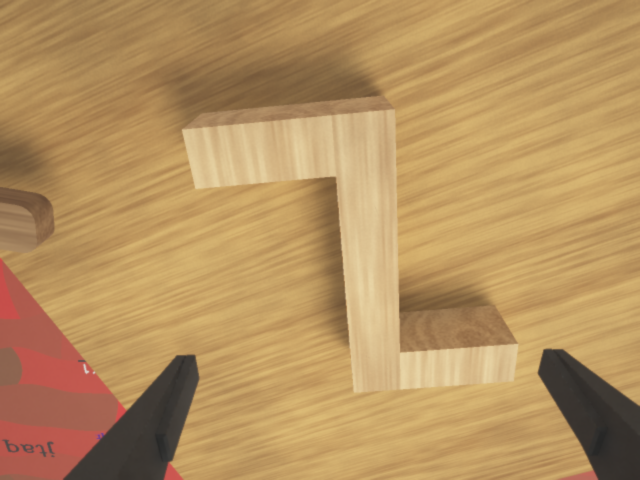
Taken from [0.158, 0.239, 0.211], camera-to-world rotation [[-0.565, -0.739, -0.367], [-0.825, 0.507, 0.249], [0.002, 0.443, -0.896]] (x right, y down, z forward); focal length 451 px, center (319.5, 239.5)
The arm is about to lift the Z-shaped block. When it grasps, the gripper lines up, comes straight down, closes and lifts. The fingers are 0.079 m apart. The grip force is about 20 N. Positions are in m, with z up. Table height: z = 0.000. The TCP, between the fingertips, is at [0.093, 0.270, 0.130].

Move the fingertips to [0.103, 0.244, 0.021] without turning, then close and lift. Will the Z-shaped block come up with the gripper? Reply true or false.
false

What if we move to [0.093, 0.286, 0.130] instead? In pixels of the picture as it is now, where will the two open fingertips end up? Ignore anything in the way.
[148, 393] and [475, 388]

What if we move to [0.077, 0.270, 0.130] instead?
[239, 405] and [563, 400]
